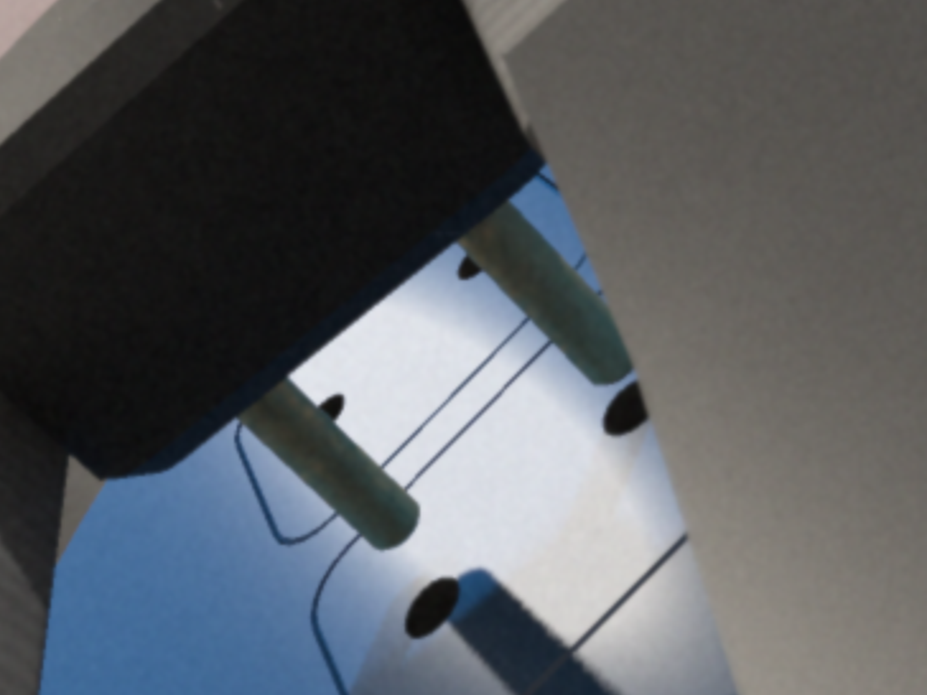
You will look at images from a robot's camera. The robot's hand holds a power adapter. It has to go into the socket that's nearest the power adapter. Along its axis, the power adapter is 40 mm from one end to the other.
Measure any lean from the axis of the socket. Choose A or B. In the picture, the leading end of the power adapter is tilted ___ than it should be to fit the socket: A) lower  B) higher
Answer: A
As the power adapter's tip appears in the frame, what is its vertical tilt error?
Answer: Tip tilted down
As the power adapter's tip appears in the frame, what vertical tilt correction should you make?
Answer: Tip tilted up
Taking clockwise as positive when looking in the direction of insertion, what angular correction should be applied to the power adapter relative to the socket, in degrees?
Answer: -12.0°
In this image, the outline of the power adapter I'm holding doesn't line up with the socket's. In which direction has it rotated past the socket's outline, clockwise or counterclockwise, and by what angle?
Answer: Clockwise, 12.0°.
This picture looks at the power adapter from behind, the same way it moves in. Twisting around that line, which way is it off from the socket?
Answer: Clockwise.
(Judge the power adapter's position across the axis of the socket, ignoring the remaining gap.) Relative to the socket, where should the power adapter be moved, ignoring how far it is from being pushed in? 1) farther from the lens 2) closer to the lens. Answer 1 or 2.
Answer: 2
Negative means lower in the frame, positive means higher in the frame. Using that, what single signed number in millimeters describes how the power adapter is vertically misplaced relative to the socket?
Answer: +1.8 mm
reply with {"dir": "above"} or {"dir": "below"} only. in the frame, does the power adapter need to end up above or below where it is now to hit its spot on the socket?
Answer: {"dir": "below"}
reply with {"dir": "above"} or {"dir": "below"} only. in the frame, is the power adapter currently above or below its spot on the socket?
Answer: {"dir": "above"}
